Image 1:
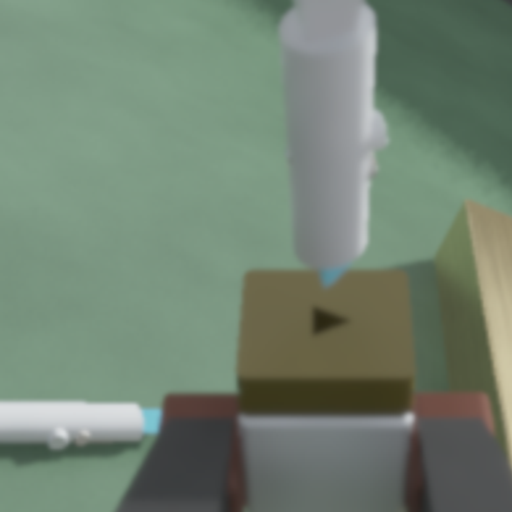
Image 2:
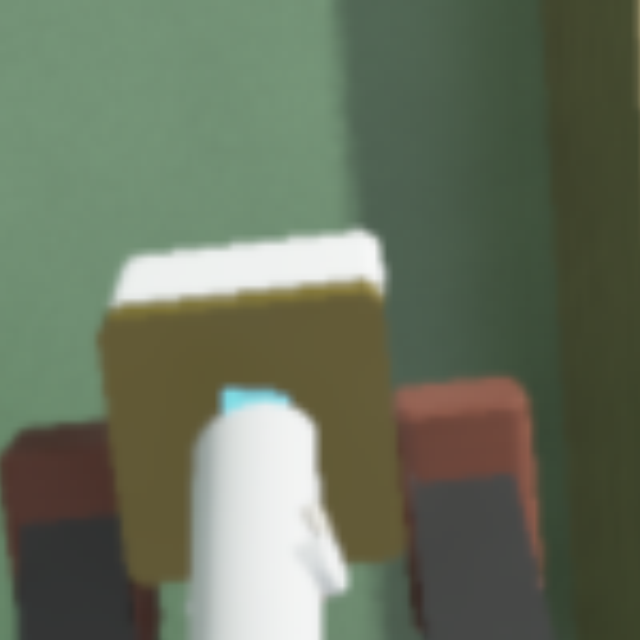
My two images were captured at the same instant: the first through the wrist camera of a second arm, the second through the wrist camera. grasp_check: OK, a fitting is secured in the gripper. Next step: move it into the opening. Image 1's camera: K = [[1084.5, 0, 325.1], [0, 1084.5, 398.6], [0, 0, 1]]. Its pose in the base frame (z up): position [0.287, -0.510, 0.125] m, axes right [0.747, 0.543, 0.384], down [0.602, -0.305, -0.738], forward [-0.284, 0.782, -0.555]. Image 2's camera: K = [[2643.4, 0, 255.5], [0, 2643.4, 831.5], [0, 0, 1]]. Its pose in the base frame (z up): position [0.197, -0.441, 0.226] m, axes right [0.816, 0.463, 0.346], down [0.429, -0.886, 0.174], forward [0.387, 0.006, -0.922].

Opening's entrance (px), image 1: (325, 320)
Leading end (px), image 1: (330, 270)
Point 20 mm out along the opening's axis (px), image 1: (325, 155)
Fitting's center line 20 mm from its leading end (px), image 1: (328, 142)
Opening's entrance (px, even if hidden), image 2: (253, 441)
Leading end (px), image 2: (253, 409)
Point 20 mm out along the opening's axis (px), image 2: (244, 524)
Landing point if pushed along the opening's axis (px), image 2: (255, 394)
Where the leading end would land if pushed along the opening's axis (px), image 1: (329, 302)
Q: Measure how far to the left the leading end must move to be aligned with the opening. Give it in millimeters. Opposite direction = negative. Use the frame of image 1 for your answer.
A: 0.5
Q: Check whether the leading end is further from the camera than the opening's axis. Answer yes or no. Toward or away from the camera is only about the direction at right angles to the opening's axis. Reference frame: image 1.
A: Yes
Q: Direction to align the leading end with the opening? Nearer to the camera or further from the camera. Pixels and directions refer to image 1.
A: Nearer
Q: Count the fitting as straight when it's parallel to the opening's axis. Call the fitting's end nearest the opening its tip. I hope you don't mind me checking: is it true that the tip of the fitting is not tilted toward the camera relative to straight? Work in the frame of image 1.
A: Yes
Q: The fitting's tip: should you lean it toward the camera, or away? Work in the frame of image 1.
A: toward
